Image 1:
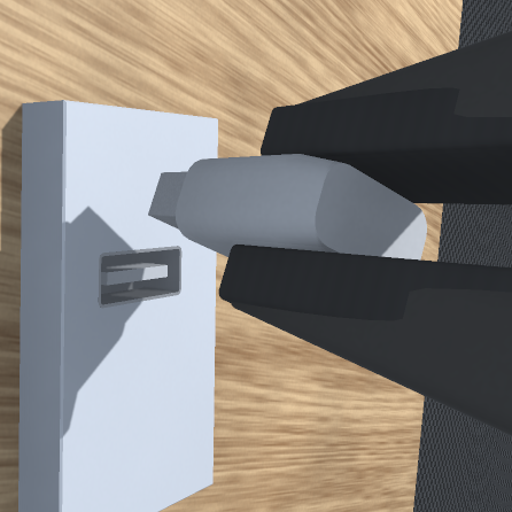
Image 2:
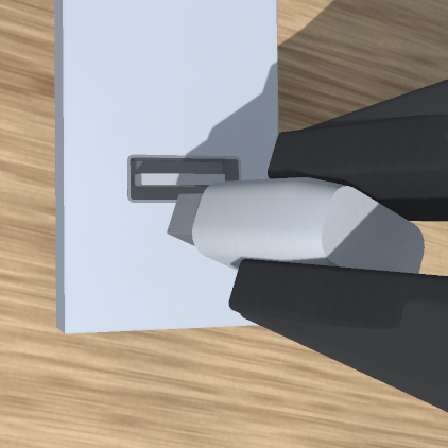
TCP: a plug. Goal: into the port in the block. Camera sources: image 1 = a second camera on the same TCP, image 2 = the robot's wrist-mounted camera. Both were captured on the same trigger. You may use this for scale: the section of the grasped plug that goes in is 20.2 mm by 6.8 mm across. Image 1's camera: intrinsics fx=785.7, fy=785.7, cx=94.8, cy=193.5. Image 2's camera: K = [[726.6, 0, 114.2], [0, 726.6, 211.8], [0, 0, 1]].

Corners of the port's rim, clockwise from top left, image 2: (130, 157), (238, 159), (238, 199), (130, 199)
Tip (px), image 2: (217, 235)
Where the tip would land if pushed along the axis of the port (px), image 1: (139, 214)
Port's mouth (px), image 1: (142, 275)
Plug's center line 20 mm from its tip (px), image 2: (307, 239)
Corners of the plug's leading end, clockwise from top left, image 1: (160, 172), (255, 219), (243, 259), (146, 215)
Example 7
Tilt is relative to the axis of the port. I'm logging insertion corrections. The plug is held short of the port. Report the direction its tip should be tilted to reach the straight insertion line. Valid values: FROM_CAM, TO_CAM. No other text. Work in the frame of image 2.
FROM_CAM
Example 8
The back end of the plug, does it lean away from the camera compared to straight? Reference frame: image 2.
Yes
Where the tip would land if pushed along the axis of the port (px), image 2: (191, 234)
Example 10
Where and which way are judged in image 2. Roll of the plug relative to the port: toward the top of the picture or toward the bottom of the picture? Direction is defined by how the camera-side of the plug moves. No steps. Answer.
Up
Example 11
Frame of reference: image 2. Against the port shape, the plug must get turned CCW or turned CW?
CCW
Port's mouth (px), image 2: (185, 179)
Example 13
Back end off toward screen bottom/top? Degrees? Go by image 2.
Toward screen bottom, 2.0°
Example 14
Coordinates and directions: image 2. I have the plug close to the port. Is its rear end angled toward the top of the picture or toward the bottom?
Bottom
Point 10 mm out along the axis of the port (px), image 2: (205, 175)
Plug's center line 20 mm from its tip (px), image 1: (300, 221)
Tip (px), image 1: (203, 217)
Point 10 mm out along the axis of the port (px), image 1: (192, 280)
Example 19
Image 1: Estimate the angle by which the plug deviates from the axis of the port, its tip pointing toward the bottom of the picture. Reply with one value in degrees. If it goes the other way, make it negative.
-0.7
